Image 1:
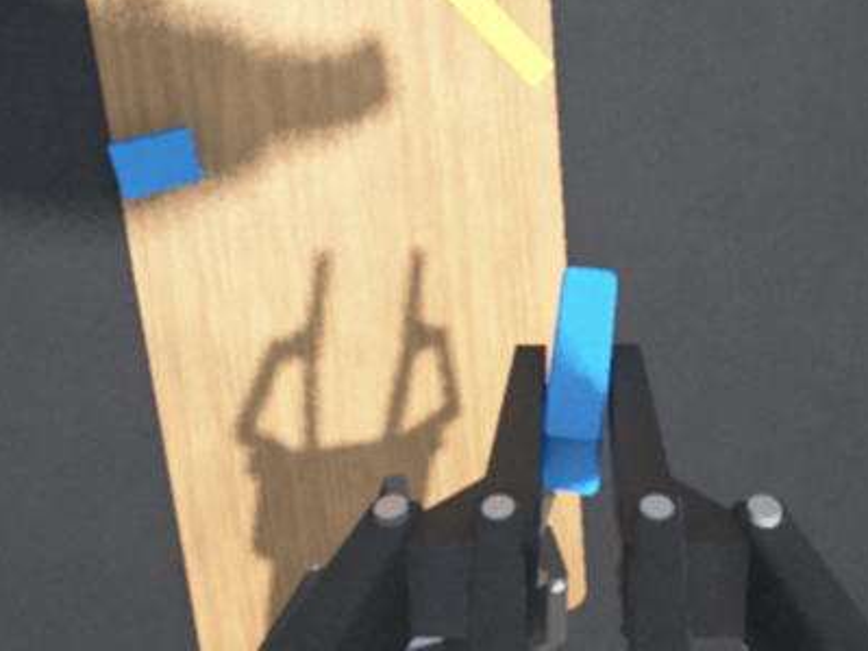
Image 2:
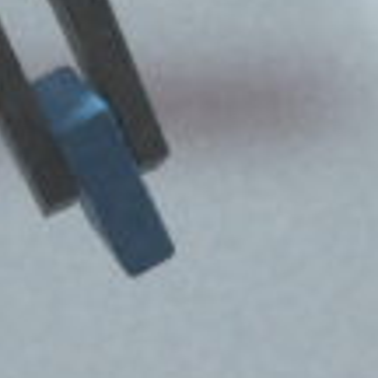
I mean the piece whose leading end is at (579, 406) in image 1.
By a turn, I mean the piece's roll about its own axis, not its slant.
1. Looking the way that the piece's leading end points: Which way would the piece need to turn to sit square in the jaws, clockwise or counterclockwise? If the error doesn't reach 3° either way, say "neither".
Counterclockwise
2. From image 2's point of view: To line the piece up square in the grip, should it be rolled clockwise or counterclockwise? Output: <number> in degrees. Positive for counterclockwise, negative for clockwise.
-6
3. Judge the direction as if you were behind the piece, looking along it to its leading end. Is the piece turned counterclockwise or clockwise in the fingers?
Clockwise
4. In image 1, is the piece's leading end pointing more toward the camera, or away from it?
Away
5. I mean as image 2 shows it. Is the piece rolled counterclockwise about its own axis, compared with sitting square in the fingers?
Yes
